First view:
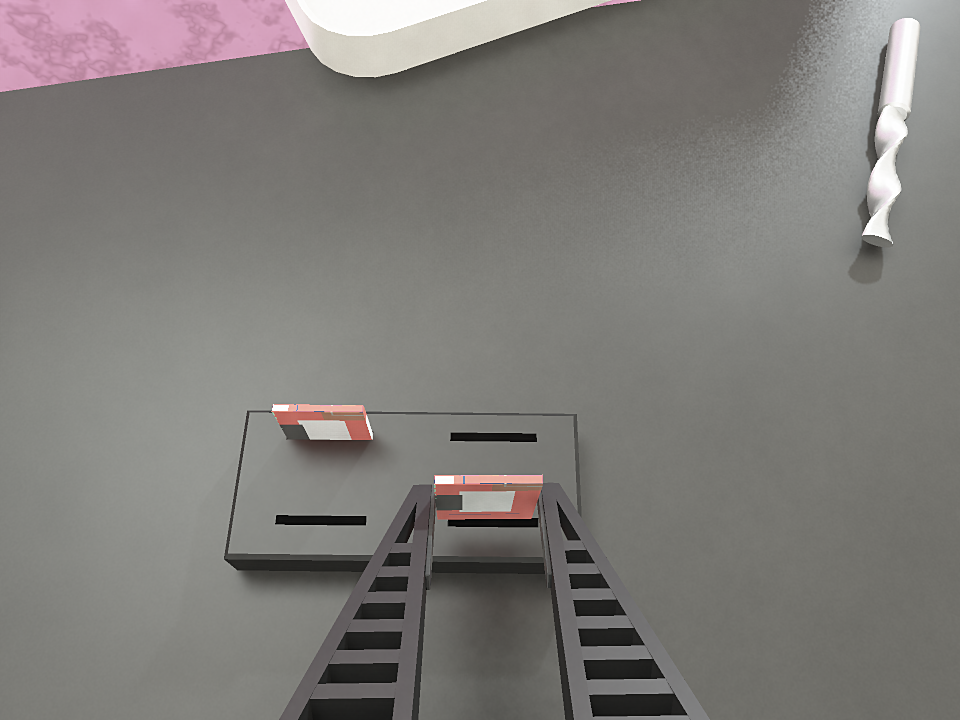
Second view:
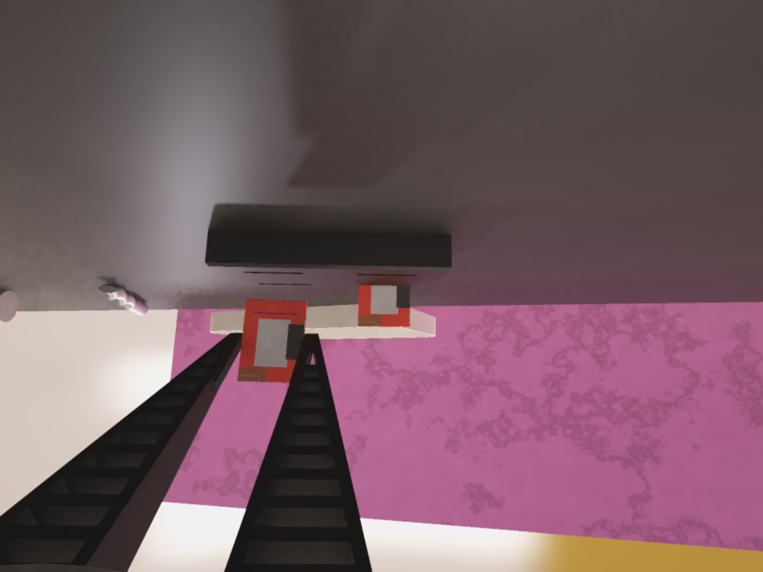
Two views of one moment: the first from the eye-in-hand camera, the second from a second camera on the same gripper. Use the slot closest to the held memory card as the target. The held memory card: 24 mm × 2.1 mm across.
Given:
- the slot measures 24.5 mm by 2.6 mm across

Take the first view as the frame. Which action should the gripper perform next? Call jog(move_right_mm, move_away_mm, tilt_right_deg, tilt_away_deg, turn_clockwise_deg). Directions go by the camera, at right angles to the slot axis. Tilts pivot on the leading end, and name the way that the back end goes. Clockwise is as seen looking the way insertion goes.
jog(2.3, 1.5, -1, 2, 1)
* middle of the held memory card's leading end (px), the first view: (484, 515)
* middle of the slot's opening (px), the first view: (493, 522)
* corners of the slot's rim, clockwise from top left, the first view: (447, 517), (538, 518), (538, 527), (447, 526)
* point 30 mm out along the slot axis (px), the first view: (495, 487)
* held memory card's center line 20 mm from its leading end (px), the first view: (486, 494)
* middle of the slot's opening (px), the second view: (273, 272)
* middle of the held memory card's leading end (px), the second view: (277, 300)
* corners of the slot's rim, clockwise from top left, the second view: (242, 271), (303, 272), (304, 274), (244, 272)
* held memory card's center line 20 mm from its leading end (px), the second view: (272, 350)
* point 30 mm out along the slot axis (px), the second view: (268, 346)
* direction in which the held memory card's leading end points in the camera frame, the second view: [0.03, -0.97, 0.23]
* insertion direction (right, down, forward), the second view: [0.01, -0.98, 0.20]
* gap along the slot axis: 12 mm
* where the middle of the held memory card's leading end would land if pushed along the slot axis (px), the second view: (278, 272)
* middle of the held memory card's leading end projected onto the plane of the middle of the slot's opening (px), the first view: (484, 527)
